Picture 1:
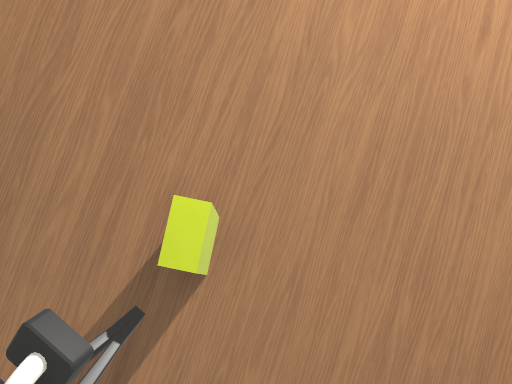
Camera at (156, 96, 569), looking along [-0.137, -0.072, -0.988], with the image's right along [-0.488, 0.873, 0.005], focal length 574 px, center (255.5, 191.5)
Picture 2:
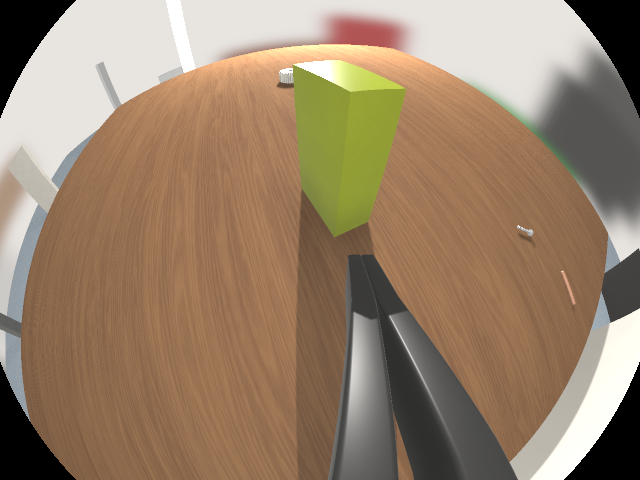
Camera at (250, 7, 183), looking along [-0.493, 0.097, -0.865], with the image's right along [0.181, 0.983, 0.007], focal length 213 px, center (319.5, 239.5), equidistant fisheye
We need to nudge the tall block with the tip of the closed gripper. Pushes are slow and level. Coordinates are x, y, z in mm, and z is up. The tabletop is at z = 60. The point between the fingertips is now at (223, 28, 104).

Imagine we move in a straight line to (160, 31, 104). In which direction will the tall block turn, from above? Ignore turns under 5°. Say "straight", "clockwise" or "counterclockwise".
clockwise
